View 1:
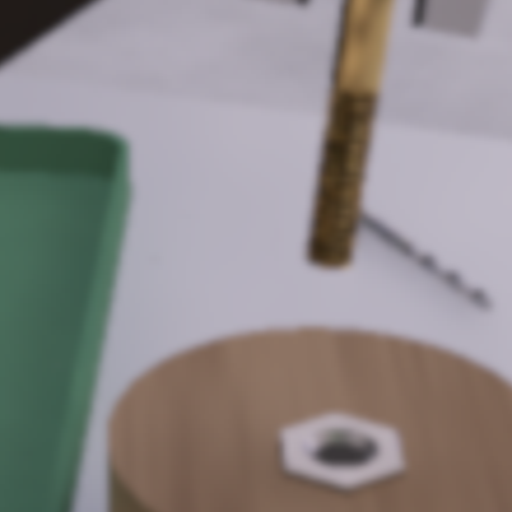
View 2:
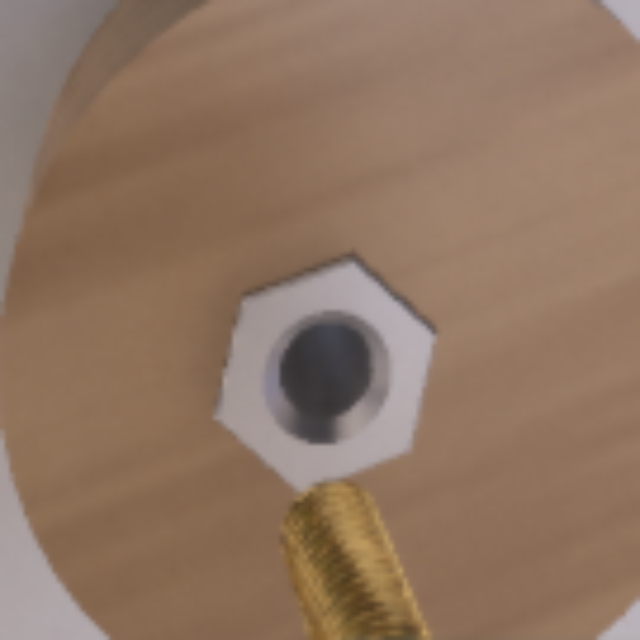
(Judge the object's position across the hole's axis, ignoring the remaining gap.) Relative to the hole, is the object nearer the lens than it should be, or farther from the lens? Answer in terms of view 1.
Nearer

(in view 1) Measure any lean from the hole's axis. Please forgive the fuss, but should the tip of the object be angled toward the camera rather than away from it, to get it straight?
No

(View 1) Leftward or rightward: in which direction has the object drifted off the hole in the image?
Leftward

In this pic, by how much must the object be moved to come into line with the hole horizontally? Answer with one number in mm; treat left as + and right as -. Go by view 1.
-4.2 mm

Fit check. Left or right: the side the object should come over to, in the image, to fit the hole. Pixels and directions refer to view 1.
Right

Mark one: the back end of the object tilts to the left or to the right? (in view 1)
right

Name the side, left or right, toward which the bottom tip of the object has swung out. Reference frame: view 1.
left

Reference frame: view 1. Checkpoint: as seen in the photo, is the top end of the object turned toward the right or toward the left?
right
